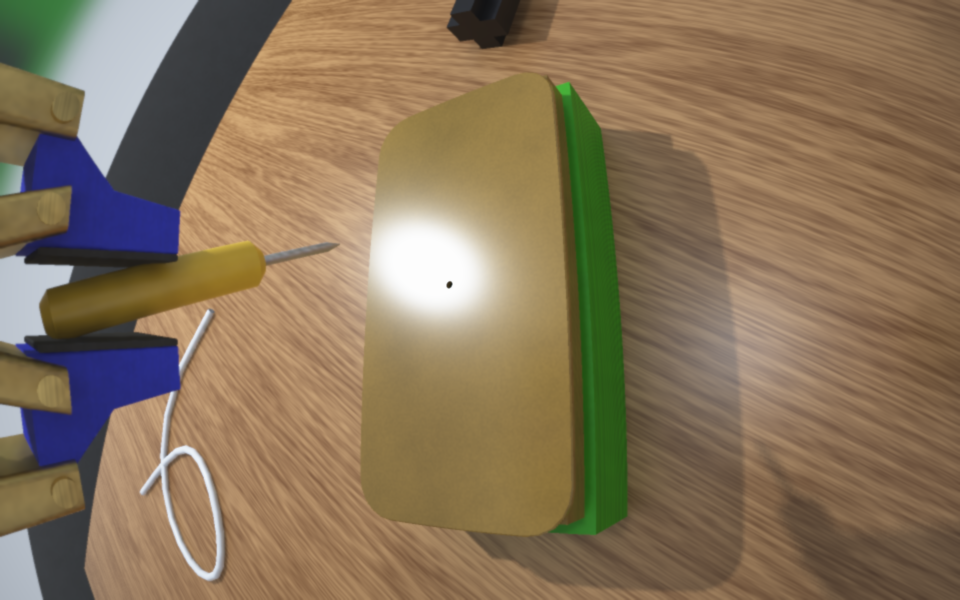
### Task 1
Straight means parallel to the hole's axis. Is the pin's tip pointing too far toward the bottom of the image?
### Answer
No
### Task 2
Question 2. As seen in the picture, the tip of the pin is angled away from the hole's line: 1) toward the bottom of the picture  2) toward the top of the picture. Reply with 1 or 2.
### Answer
2
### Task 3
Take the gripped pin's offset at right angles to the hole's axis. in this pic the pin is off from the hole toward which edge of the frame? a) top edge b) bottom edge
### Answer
b
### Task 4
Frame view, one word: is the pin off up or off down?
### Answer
down
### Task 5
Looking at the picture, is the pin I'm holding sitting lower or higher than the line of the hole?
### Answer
lower
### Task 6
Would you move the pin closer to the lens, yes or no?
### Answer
No
